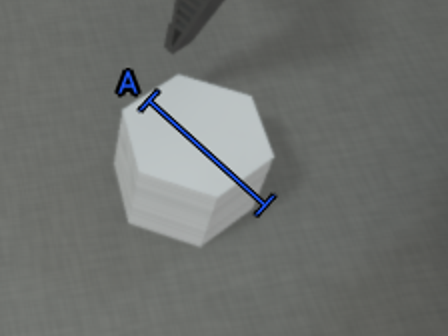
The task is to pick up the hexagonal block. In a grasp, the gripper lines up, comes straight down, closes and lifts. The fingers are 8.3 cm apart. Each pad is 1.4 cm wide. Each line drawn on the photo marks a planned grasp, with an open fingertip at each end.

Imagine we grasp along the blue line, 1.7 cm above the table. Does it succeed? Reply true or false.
true
